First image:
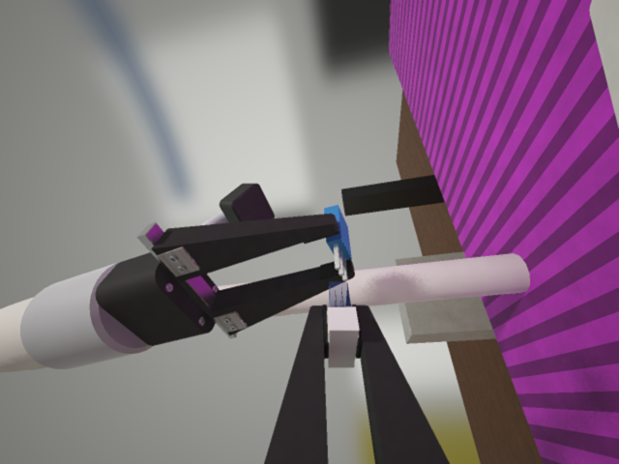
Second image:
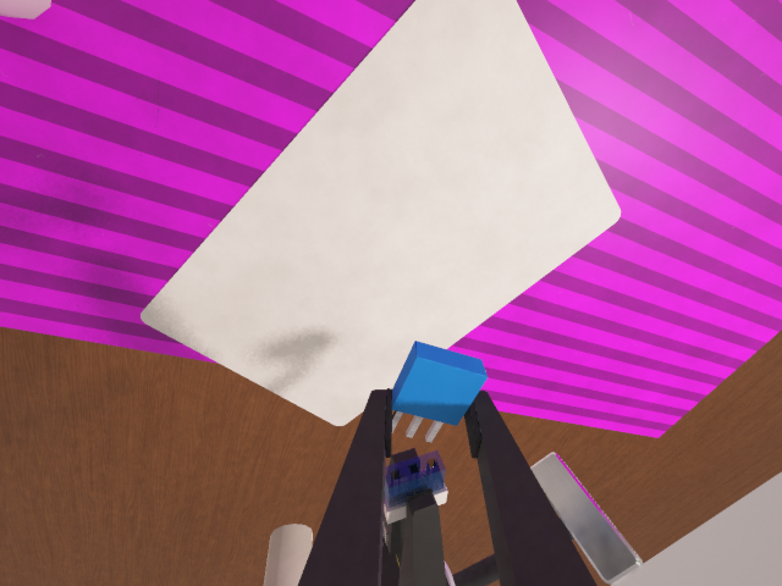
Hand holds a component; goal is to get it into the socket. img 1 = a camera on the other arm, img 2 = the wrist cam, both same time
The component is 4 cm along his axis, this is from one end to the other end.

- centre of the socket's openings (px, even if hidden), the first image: (337, 299)
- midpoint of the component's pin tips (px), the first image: (341, 274)
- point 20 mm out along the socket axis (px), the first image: (334, 271)
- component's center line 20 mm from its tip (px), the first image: (339, 244)
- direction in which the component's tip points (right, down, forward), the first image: [0.02, 0.82, -0.57]
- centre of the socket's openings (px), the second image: (414, 468)
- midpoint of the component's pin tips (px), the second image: (409, 434)
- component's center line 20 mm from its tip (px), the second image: (428, 399)
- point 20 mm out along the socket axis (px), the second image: (415, 440)
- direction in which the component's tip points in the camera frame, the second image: [-0.32, 0.83, 0.46]
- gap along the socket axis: 0.0185 m
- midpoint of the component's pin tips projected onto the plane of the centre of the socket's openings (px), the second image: (408, 460)
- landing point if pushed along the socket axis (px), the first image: (345, 300)
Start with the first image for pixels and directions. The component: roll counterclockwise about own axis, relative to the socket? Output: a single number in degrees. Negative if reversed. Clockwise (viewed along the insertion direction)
-19
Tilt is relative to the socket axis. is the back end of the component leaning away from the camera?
no
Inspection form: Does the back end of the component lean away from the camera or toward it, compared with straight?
The back end leans 21° toward the camera.
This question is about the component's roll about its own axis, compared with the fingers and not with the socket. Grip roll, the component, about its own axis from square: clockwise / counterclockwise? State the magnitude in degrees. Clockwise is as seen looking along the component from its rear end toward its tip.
1 degree counterclockwise
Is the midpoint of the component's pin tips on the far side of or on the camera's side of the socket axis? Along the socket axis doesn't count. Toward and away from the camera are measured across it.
far side
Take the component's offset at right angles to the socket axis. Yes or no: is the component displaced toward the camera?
No
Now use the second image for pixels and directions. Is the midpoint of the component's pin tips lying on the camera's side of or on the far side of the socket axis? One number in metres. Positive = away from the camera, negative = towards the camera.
0.0031
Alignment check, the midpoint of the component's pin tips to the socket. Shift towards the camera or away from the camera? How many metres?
0.0031 m towards
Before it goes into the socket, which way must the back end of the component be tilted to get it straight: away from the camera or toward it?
The back end must be tilted 7° toward the camera.
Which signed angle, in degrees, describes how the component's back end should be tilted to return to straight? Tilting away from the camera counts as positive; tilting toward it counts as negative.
-7°
